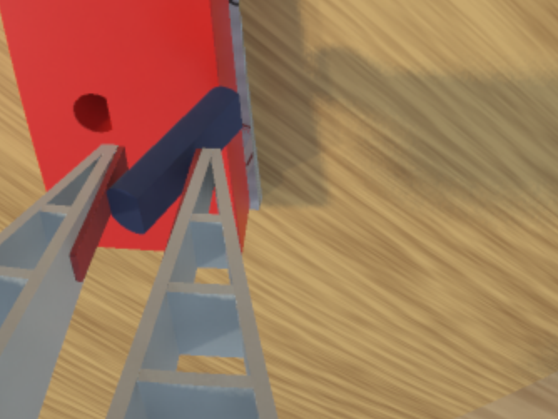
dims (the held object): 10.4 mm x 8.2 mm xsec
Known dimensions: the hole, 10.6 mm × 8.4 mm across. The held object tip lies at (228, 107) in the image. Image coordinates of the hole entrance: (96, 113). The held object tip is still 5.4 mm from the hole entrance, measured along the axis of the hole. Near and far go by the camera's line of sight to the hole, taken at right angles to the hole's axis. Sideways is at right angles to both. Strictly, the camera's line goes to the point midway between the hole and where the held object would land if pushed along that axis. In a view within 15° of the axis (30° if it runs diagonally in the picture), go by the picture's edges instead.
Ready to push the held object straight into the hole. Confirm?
Not yet. Tilt the held object's rear end 21 degrees right and 10 degrees closer to the camera, pivoting on its tip. Move the held object 26 mm left and 18 mm farther from the camera. Then slide it straight in.
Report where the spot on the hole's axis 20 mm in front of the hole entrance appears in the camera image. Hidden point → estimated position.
(70, 170)
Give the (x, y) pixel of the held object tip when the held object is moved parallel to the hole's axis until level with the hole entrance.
(231, 92)
